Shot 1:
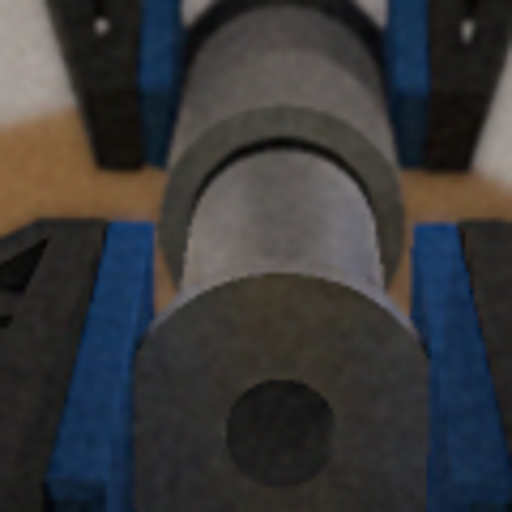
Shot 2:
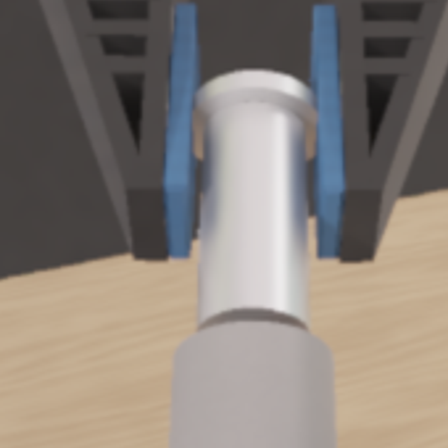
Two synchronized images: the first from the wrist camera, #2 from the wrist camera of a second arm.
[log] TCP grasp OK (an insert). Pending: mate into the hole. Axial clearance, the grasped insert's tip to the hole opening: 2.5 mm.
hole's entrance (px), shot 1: [282, 228]
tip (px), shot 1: [283, 241]
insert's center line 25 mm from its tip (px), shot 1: [281, 428]
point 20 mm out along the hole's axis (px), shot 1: [281, 361]
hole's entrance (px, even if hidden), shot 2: [253, 362]
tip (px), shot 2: [253, 337]
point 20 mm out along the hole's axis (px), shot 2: [254, 181]
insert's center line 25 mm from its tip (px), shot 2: [254, 122]
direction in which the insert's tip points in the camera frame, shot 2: [0.00, 0.83, -0.56]
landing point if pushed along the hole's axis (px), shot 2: [253, 362]
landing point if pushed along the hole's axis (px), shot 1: [283, 227]
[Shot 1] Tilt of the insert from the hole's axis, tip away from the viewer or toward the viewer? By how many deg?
0°
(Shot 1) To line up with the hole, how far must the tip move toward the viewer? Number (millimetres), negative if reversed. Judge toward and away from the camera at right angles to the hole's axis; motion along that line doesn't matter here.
0.0
